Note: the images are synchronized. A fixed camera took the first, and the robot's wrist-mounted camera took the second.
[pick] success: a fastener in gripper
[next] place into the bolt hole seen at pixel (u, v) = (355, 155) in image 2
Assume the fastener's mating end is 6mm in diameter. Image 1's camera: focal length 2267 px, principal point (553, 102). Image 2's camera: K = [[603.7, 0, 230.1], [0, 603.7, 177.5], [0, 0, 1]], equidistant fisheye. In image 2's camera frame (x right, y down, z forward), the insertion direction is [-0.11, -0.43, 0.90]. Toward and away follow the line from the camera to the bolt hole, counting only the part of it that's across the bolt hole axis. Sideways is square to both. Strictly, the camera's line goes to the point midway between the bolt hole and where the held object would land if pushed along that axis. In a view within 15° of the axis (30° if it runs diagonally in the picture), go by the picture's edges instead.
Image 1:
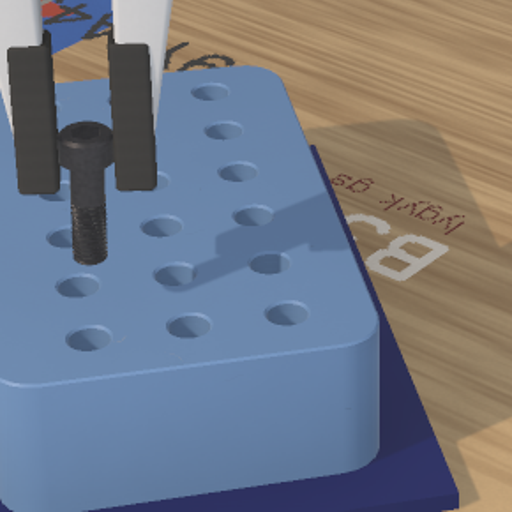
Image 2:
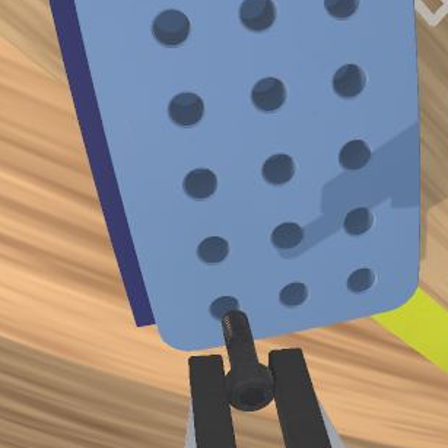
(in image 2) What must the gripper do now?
Shift the fastener 38.2 mm right and 20.1 mm toward the camera. Then slide it straight in.
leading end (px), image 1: (90, 257)
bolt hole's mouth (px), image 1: (253, 215)
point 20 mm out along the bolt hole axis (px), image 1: (251, 121)
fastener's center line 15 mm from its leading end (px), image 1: (87, 180)
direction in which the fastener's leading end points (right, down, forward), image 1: [-0.06, 0.89, 0.45]
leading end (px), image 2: (234, 319)
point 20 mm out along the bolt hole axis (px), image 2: (386, 197)
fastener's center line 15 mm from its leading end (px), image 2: (244, 365)
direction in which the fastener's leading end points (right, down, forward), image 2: [-0.14, -0.42, 0.90]
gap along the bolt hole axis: 12.2 mm
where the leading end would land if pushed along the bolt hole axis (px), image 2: (228, 287)
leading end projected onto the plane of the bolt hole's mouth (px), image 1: (94, 317)
